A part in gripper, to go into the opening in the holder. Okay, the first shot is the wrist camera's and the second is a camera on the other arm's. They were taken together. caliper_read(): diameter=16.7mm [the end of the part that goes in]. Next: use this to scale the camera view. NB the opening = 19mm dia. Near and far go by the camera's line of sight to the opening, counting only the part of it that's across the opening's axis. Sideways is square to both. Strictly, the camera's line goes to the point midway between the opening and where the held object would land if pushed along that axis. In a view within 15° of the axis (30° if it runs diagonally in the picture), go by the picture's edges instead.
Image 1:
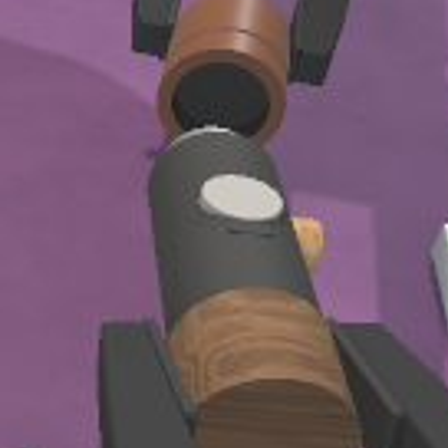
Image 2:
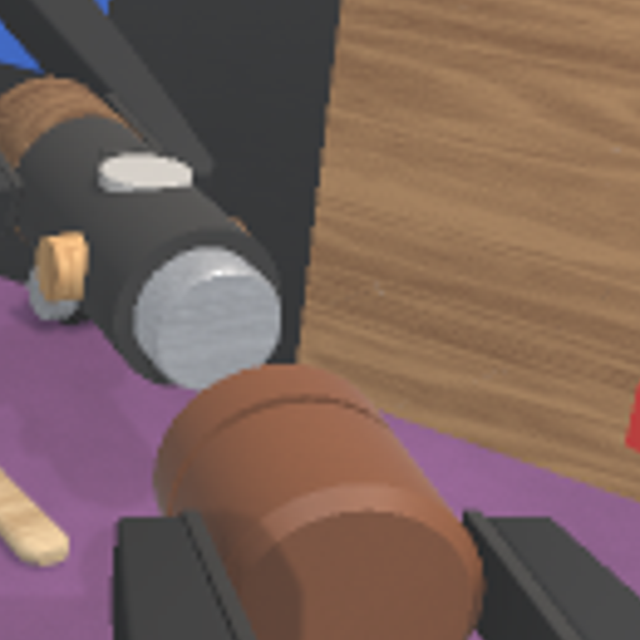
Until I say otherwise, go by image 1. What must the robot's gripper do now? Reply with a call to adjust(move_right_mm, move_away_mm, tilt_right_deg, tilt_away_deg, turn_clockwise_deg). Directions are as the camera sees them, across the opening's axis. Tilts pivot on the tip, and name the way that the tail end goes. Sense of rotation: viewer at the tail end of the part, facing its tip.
adjust(0.5, 4.0, -11, 3, 0)
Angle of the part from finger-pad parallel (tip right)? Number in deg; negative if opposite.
7
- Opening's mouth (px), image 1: [220, 104]
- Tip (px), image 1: [207, 165]
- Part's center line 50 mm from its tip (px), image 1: [248, 354]
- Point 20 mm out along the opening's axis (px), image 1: [210, 159]
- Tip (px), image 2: [219, 333]
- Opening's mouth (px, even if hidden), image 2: [271, 471]
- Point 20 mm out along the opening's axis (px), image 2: [226, 392]
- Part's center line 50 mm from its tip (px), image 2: [79, 186]
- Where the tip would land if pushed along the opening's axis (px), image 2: [282, 437]
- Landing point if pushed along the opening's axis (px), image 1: [220, 86]
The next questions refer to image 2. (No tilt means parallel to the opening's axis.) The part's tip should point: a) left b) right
a
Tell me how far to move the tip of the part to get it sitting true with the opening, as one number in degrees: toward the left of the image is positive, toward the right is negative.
8°
